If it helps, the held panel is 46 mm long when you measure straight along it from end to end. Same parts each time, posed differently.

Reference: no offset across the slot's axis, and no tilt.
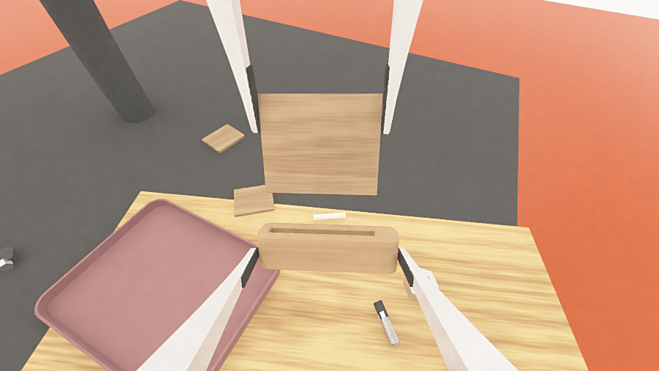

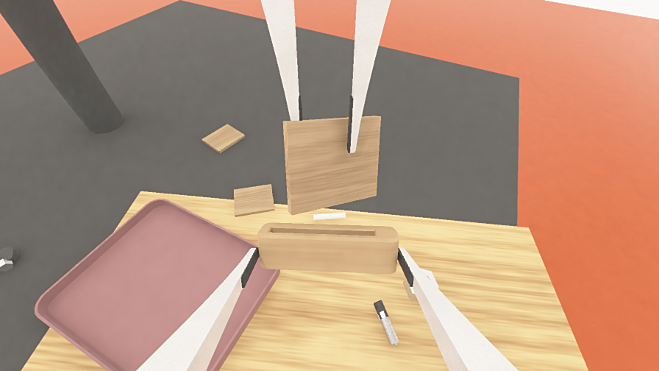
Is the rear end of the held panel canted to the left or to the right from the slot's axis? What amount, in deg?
0.0 degrees

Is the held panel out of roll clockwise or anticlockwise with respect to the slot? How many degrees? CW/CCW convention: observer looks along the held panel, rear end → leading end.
anticlockwise, 34.1 degrees

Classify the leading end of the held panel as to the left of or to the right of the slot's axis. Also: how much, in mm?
right, 7.4 mm

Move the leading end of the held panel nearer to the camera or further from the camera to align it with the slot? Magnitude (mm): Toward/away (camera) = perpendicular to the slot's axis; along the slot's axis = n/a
nearer, 14.2 mm

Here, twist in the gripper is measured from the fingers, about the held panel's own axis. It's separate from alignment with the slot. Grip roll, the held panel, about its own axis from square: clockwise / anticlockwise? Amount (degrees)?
anticlockwise, 27.5 degrees

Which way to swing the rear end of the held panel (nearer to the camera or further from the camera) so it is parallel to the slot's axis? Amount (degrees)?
0.0 degrees

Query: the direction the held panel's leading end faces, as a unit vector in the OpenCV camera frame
[0.00, 0.94, 0.34]

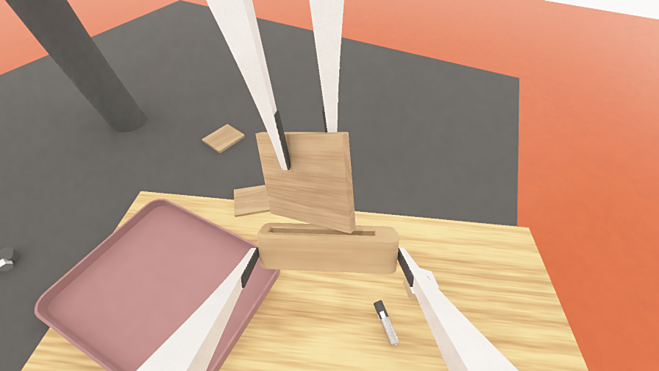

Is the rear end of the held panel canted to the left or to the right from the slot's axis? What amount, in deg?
left, 5.7 degrees

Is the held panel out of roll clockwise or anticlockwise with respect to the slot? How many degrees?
clockwise, 31.6 degrees

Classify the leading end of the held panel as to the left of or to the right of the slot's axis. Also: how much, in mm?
left, 6.3 mm

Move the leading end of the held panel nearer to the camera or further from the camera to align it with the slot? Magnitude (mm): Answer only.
nearer, 3.5 mm

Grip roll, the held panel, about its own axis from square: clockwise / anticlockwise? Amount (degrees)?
clockwise, 31.6 degrees

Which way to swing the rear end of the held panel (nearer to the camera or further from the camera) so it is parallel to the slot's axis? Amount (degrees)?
nearer, 0.4 degrees

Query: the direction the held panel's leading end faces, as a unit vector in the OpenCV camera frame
[0.10, 0.94, 0.34]

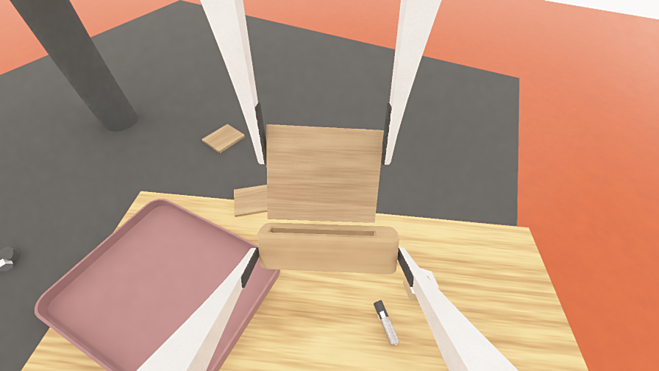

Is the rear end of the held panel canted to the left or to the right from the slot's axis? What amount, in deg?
right, 3.2 degrees

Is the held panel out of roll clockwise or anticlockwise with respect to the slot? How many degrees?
anticlockwise, 6.1 degrees

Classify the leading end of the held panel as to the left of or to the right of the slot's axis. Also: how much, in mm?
0.0 mm

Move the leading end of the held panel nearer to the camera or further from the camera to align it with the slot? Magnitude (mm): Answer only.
0.0 mm

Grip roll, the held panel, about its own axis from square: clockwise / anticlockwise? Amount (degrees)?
anticlockwise, 2.9 degrees

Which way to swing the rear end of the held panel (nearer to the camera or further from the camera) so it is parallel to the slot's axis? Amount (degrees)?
nearer, 3.5 degrees

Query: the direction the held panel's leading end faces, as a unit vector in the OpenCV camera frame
[-0.05, 0.96, 0.28]
